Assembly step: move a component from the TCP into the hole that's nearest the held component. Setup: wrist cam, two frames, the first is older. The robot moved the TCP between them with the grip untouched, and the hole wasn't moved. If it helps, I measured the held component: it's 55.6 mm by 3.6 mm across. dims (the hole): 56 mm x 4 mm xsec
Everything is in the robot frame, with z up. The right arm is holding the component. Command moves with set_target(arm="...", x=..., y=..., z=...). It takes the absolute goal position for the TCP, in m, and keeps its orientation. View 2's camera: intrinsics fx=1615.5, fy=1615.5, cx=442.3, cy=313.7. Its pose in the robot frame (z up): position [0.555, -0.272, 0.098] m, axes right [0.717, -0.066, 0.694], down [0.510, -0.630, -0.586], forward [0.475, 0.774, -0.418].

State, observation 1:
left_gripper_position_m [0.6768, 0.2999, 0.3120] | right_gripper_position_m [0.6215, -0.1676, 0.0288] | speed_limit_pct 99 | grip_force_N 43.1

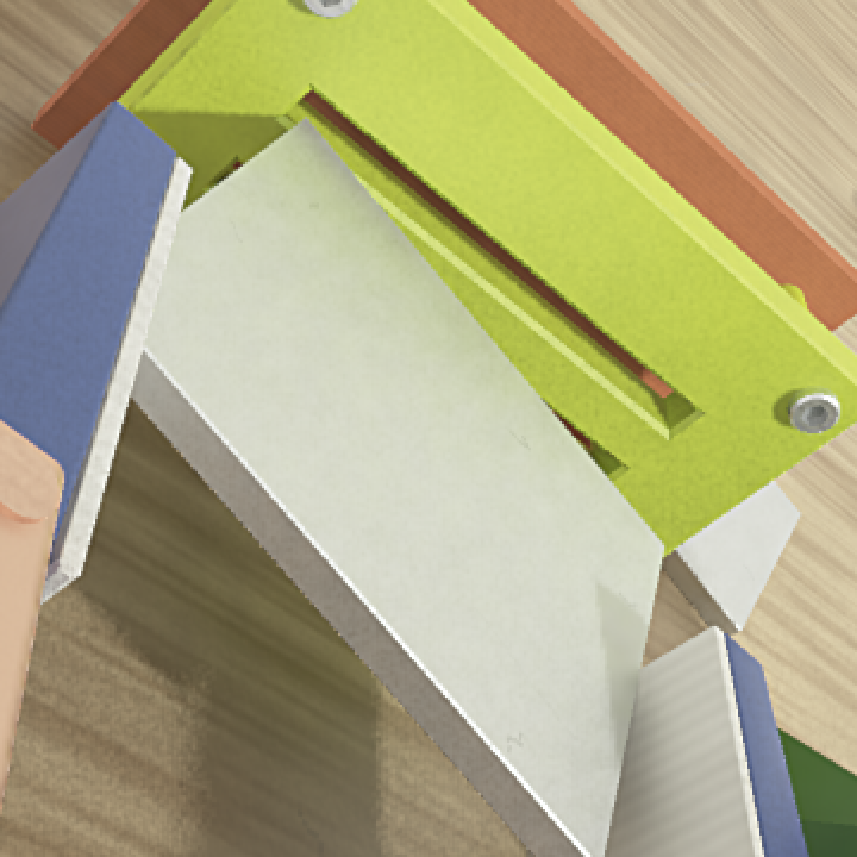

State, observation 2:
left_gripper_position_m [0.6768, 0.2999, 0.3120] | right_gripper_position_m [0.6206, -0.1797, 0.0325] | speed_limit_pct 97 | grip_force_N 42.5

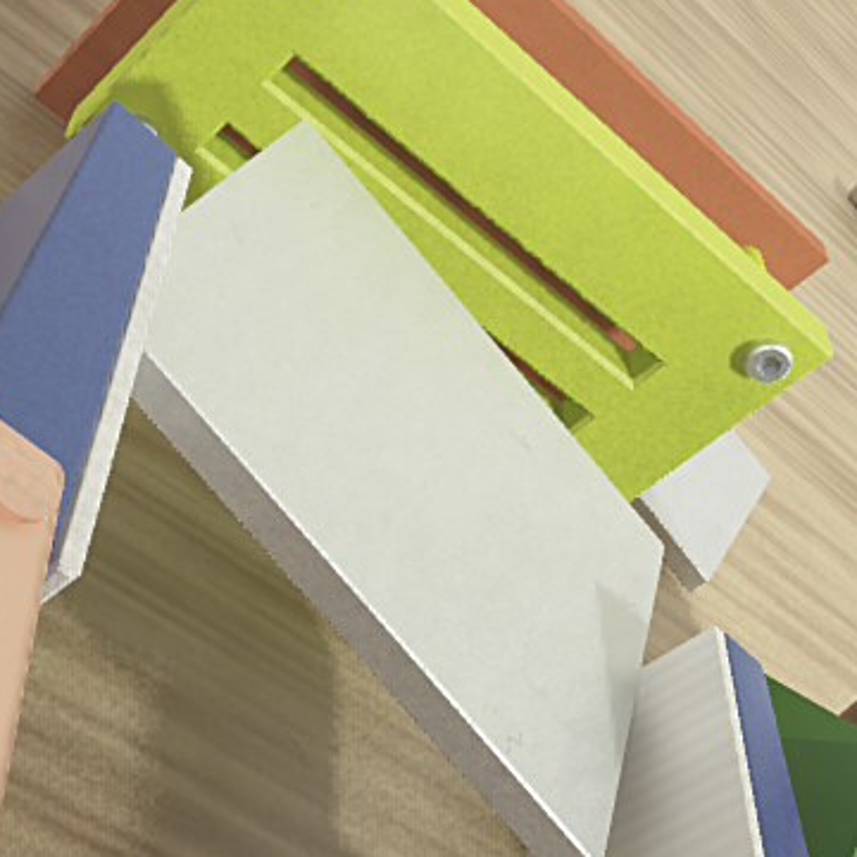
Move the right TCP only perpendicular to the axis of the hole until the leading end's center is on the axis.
set_target(arm="right", x=0.6206, y=-0.1797, z=0.0325)

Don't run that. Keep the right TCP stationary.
set_target(arm="right", x=0.6206, y=-0.1797, z=0.0325)
